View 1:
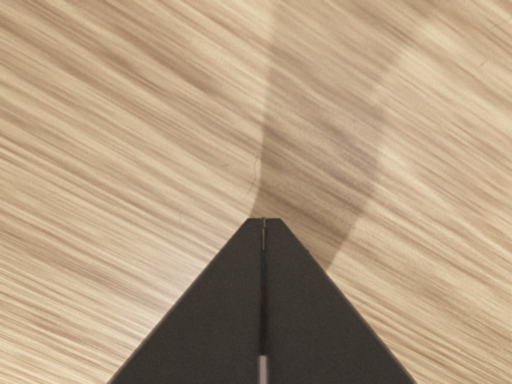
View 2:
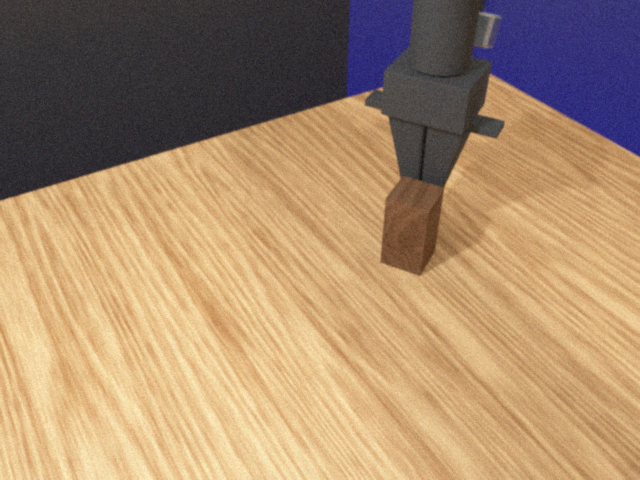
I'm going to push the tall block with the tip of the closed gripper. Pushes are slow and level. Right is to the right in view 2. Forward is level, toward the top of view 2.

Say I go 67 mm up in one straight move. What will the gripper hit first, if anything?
Nothing
